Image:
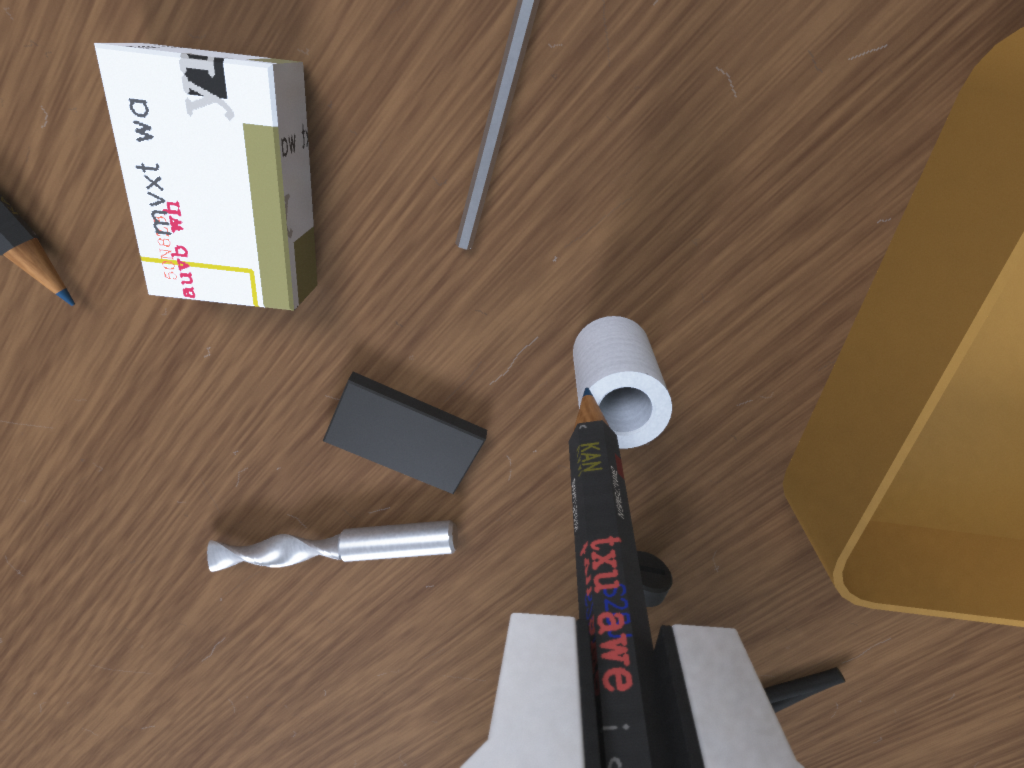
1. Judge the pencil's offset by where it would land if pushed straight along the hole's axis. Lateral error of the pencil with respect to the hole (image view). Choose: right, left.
Left
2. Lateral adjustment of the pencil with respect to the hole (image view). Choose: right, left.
Right
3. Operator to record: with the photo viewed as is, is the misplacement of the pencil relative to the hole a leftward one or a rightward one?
Leftward
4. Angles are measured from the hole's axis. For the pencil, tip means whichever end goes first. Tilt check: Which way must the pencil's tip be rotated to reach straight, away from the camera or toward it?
The tip must be rotated 3.6° away from the camera.
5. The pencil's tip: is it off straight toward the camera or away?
Toward, by 3.6°.
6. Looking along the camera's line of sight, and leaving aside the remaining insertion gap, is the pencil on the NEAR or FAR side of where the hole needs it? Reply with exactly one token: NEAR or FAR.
NEAR
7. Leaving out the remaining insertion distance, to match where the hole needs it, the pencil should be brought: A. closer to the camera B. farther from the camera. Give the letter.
B
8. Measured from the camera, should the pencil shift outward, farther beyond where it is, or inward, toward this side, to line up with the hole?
Outward
